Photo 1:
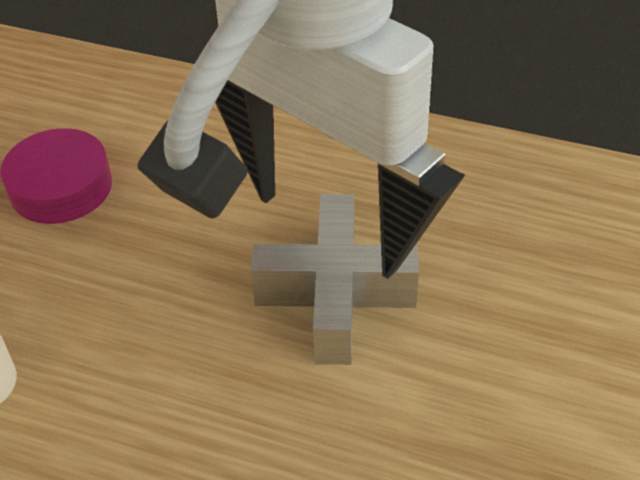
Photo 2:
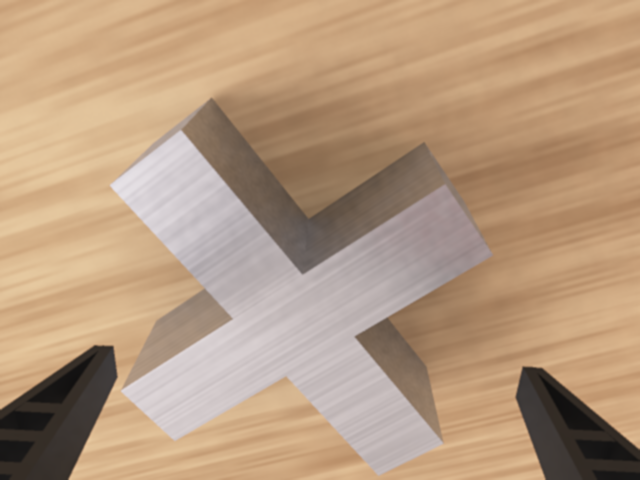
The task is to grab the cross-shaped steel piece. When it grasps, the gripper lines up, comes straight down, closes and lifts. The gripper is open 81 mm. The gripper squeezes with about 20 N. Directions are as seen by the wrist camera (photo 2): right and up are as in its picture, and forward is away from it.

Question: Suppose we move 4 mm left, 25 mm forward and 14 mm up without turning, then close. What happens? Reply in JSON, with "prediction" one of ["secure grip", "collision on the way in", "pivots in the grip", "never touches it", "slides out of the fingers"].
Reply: {"prediction": "secure grip"}

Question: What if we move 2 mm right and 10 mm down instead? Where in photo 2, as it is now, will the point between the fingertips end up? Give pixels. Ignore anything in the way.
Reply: (328, 422)
